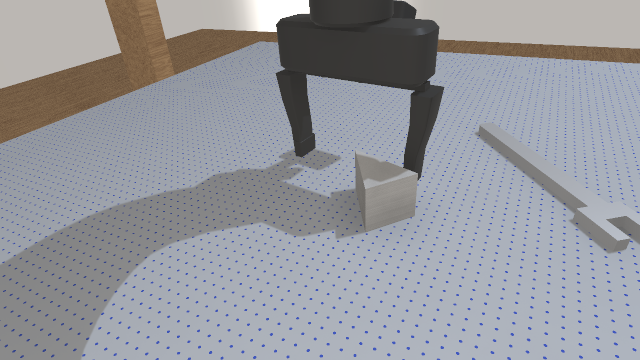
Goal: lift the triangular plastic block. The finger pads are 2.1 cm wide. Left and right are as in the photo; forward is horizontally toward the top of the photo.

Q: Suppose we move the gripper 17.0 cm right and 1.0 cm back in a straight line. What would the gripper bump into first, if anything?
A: Nothing
